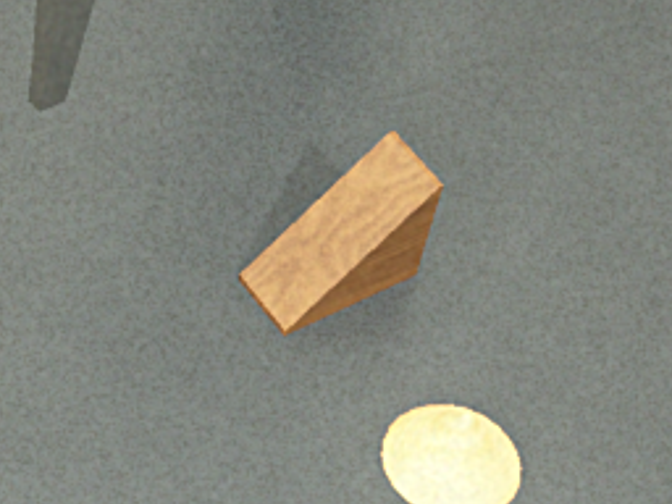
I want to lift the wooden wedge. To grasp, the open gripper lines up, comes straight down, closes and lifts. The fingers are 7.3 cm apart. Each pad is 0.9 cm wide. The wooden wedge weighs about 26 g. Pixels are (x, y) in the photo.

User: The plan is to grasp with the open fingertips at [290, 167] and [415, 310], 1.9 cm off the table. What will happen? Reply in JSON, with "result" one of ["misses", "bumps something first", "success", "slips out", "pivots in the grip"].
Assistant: {"result": "success"}
